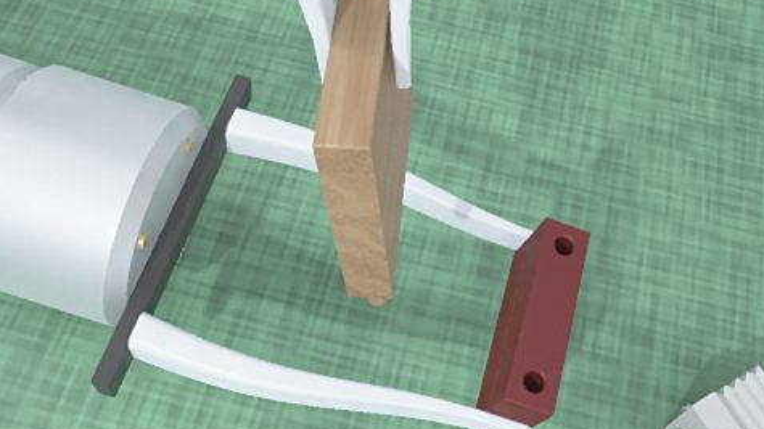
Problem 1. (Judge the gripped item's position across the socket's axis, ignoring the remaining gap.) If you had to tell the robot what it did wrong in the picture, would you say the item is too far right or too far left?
I'd say it's too far left.
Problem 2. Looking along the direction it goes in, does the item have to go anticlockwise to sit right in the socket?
No
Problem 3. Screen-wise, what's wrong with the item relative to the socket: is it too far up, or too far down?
It's too far up on the screen.
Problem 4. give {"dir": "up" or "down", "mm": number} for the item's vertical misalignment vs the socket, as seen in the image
{"dir": "up", "mm": 13}
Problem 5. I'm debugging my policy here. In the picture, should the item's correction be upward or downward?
Downward
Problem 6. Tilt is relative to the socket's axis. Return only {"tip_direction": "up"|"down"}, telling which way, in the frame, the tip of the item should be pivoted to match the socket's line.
{"tip_direction": "up"}
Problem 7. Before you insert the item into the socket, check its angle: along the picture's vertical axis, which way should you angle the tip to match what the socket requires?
Up
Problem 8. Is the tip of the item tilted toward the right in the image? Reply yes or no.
yes
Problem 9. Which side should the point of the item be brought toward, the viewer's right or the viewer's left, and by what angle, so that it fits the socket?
The viewer's left, 15°
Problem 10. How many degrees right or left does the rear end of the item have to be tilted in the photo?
15° right.
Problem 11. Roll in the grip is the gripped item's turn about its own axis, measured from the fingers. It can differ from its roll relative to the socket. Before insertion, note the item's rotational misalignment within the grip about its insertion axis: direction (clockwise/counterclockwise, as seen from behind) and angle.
Clockwise, 6°
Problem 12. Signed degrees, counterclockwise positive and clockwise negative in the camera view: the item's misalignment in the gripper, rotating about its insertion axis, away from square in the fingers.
-6°
